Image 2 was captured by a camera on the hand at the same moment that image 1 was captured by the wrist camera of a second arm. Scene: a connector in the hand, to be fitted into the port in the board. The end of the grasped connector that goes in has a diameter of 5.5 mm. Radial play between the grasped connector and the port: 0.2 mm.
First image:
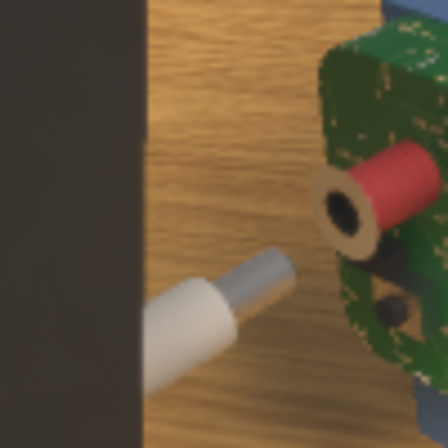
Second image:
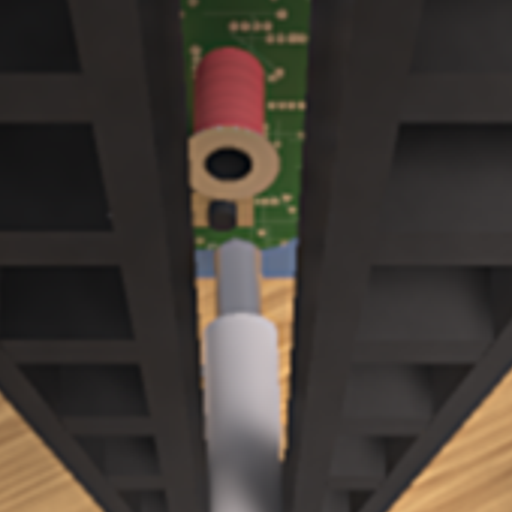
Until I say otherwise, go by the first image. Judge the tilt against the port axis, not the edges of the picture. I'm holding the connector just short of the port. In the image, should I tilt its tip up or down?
Down
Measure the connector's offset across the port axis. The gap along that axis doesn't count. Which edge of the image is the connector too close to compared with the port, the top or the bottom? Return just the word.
bottom
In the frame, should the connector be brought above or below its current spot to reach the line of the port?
Above
